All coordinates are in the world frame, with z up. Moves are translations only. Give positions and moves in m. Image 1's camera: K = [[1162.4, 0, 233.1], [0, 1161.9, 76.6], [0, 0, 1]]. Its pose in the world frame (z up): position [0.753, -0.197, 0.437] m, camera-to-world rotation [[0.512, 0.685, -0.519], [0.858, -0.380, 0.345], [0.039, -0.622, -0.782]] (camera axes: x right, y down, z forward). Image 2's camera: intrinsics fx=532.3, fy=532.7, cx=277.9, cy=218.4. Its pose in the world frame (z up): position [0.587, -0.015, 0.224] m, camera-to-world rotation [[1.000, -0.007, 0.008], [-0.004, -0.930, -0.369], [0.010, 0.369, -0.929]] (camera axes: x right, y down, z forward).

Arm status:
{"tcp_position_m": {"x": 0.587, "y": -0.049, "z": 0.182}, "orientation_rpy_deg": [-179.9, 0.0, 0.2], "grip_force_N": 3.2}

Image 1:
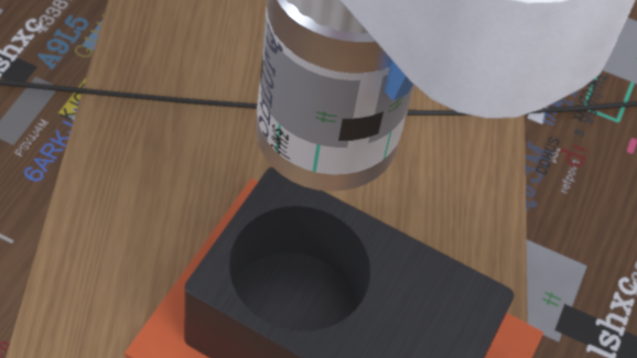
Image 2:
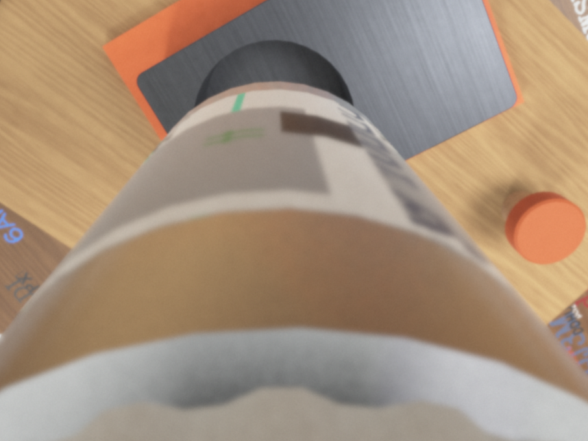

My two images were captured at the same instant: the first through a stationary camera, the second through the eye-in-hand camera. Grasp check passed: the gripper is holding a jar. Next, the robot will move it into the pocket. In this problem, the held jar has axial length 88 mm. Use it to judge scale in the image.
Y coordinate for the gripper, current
-0.049 m

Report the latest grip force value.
3.2 N

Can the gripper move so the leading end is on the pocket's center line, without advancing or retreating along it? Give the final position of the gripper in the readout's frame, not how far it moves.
{"x": 0.587, "y": -0.051, "z": 0.182}

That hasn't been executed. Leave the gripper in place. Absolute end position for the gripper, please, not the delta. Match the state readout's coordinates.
{"x": 0.587, "y": -0.049, "z": 0.182}
